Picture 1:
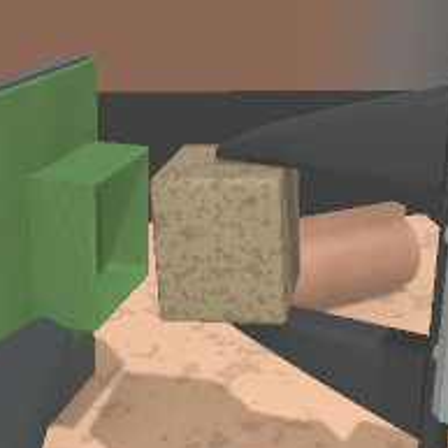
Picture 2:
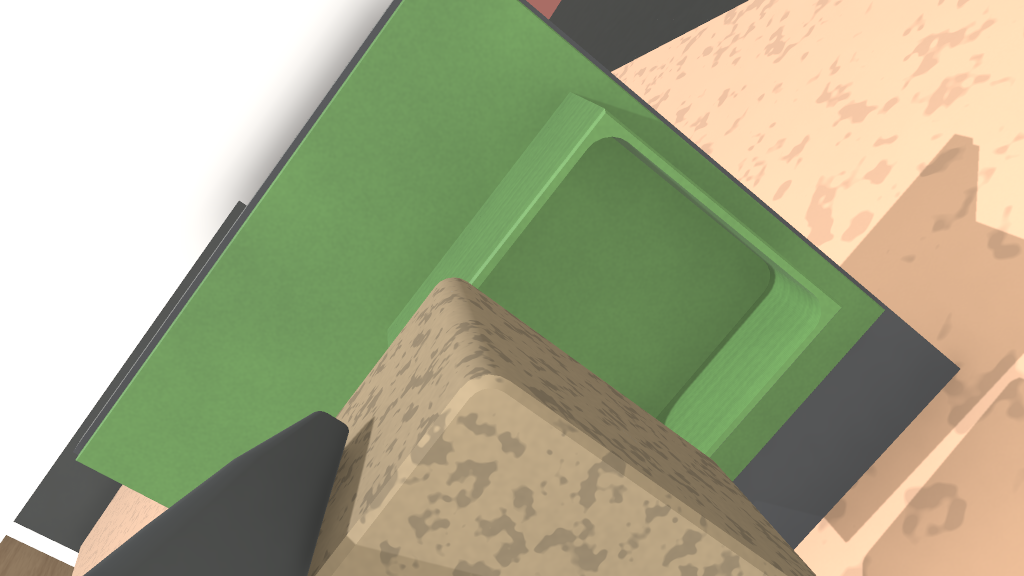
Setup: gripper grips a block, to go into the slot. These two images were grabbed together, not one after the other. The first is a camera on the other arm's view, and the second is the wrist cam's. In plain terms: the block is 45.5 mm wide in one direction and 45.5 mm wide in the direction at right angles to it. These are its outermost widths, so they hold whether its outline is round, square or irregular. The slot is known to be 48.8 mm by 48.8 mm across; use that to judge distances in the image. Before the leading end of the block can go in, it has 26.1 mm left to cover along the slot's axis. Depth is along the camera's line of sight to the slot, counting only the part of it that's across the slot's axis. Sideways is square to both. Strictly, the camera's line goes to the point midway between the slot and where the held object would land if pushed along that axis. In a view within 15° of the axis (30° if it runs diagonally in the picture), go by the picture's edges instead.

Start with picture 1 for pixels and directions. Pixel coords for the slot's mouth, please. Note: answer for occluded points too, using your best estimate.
(124, 234)
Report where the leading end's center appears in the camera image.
(172, 228)
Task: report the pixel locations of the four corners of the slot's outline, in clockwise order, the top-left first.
(95, 188), (147, 151), (147, 272), (98, 325)
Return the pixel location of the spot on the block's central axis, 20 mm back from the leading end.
(233, 229)
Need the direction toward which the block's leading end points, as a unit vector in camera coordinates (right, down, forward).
[-0.98, 0.00, 0.17]
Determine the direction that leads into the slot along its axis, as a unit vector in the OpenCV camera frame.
[-0.97, -0.10, 0.23]
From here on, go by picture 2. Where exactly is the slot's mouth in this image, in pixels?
(623, 345)
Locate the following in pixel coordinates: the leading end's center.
(483, 512)
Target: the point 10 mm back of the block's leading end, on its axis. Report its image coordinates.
(493, 552)
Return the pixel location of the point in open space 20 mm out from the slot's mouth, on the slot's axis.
(664, 401)
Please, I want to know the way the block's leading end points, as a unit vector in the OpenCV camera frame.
[-0.14, -0.21, 0.97]
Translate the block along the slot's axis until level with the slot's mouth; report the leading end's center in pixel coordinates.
(463, 417)
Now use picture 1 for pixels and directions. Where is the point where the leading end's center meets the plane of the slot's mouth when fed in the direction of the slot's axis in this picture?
(96, 220)
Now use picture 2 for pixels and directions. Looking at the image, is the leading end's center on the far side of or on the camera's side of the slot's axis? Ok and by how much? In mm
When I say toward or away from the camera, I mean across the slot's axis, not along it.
0.2 mm to the far side
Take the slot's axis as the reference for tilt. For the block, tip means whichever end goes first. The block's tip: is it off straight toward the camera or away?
Away, by 6°.
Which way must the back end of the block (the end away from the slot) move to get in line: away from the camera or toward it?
Away from the camera
